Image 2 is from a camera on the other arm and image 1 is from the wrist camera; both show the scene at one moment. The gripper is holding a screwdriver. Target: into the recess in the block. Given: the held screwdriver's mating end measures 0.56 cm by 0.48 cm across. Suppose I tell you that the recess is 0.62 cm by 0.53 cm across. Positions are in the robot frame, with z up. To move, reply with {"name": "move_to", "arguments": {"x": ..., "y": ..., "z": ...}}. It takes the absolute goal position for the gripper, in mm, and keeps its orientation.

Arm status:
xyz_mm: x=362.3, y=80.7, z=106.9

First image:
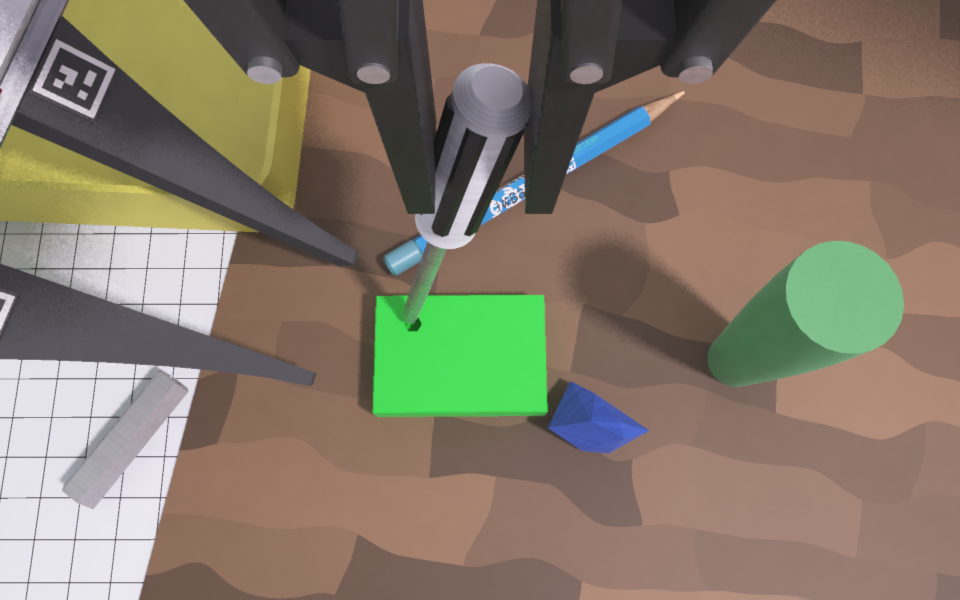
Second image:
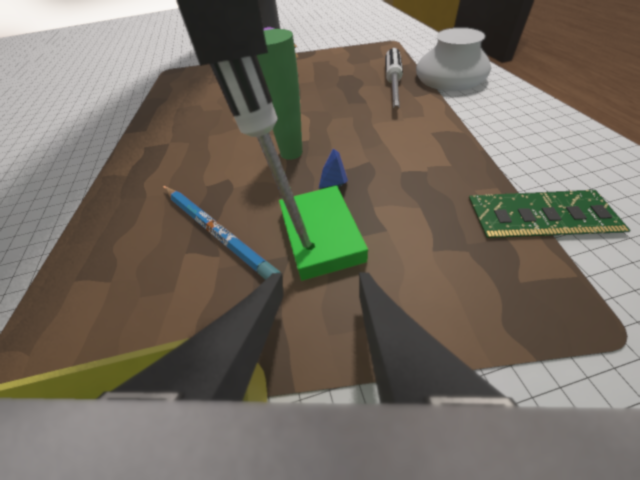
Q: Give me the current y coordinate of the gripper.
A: 80.7
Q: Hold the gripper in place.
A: {"name": "move_to", "arguments": {"x": 362.3, "y": 80.7, "z": 106.9}}
